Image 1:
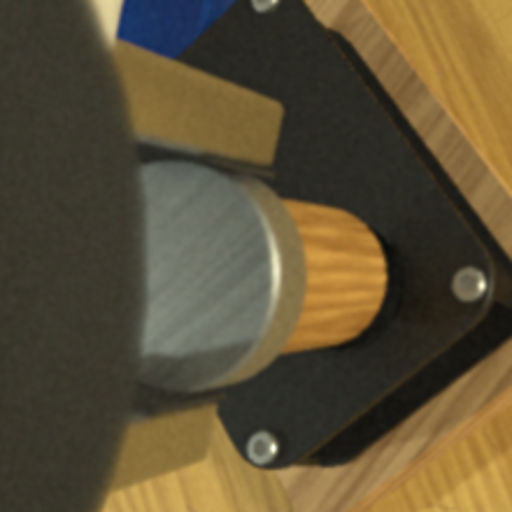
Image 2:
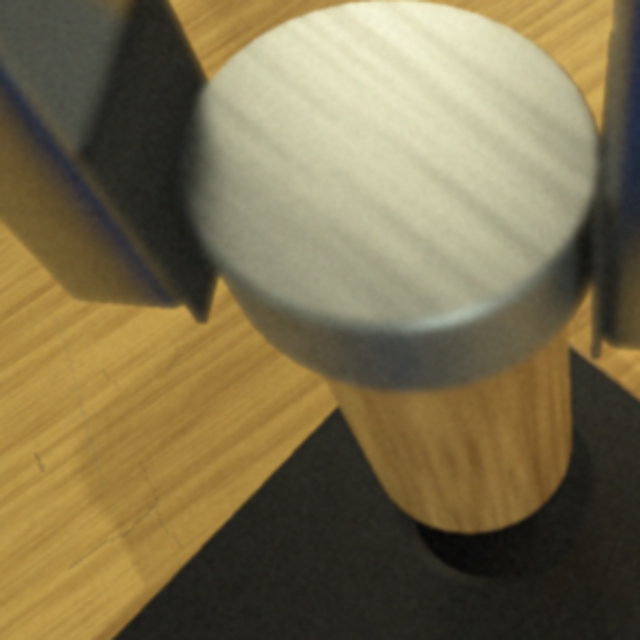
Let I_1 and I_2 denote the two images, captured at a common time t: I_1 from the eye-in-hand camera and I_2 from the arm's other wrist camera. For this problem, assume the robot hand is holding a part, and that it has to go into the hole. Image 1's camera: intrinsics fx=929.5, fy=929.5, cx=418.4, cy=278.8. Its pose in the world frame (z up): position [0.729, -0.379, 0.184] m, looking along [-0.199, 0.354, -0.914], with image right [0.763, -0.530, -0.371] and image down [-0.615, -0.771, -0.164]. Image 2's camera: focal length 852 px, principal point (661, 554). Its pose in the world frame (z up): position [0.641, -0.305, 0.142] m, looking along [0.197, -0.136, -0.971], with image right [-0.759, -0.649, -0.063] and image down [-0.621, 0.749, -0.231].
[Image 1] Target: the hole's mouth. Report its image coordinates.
(337, 283)

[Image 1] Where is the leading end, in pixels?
(326, 276)

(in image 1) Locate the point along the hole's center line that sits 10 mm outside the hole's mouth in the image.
(311, 274)

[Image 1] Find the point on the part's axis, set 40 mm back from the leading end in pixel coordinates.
(200, 275)

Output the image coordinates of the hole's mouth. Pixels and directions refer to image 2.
(495, 488)

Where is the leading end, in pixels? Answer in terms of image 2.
(475, 448)

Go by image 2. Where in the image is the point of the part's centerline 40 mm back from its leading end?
(412, 216)

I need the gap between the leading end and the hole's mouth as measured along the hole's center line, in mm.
8.8 mm

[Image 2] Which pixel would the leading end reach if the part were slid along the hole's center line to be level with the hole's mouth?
(493, 472)

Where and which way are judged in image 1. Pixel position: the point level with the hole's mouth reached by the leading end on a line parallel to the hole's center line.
(348, 284)

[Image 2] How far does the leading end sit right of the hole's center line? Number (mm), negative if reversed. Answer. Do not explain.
-0.3

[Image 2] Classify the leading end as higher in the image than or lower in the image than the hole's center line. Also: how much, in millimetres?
higher, 2.2 mm

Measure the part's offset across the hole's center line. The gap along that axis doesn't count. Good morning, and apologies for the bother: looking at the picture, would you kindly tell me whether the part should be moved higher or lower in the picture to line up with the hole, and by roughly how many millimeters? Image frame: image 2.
Lower, by 2.2 mm

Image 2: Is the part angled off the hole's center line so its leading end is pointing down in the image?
yes

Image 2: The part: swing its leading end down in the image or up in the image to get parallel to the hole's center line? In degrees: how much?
up, 6 degrees

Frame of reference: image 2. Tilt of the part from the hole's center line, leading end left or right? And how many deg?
left, 9 degrees

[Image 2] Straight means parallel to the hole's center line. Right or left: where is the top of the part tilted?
right
